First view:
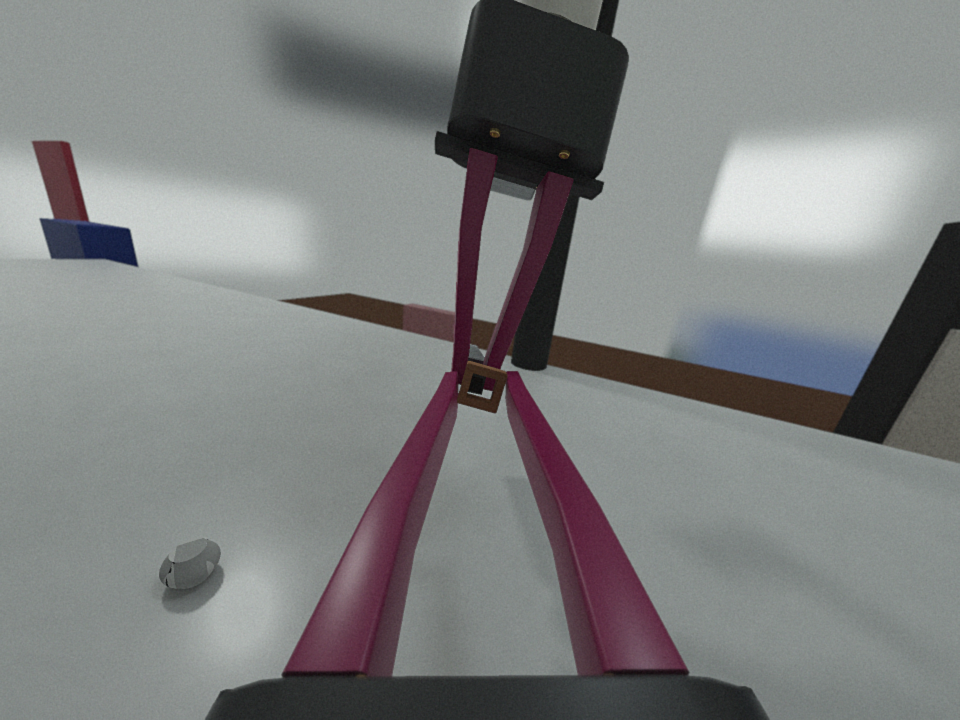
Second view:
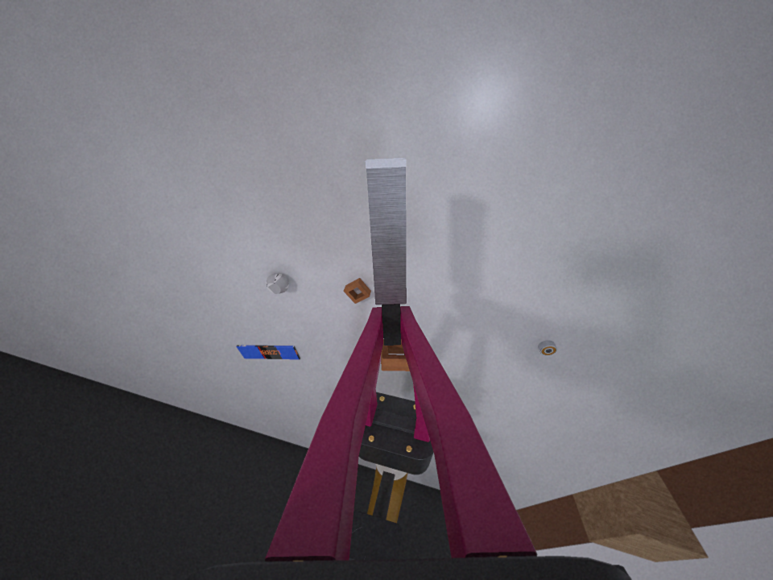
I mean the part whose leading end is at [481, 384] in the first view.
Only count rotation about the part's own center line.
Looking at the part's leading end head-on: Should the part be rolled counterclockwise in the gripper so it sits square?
No
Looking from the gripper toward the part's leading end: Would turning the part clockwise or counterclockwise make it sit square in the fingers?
Counterclockwise
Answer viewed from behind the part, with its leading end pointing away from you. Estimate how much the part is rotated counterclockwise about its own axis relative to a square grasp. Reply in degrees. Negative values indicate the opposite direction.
-16.5
